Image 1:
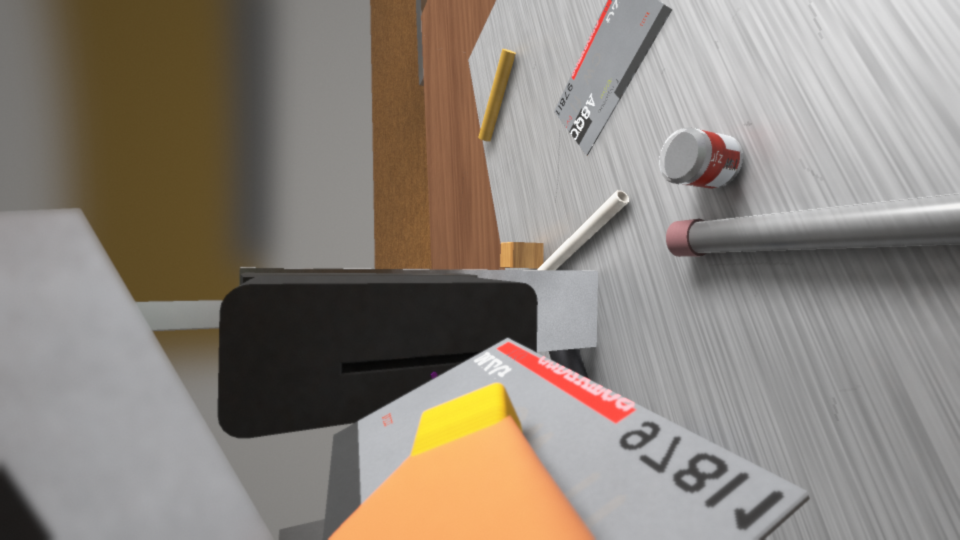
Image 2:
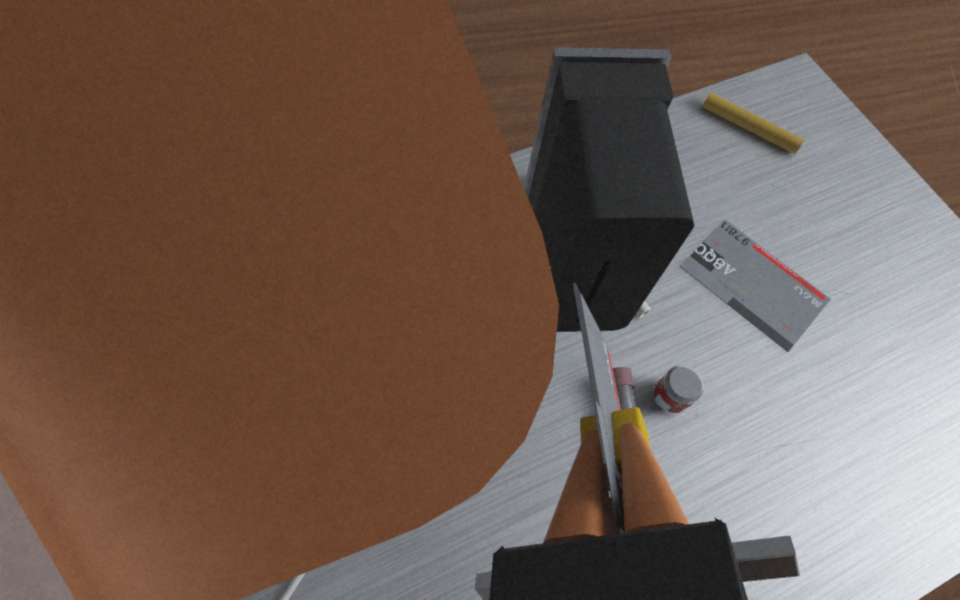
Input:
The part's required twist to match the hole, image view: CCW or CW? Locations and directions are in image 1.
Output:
CW
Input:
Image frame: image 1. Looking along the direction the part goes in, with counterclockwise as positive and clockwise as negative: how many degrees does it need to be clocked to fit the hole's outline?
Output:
-26°
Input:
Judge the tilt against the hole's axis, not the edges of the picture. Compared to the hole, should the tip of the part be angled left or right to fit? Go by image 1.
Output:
Left.
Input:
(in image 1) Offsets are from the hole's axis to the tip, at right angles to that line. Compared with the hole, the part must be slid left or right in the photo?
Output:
Right
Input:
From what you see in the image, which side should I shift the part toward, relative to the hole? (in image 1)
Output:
The right
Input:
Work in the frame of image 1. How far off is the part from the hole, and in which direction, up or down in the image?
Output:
3.0 mm down
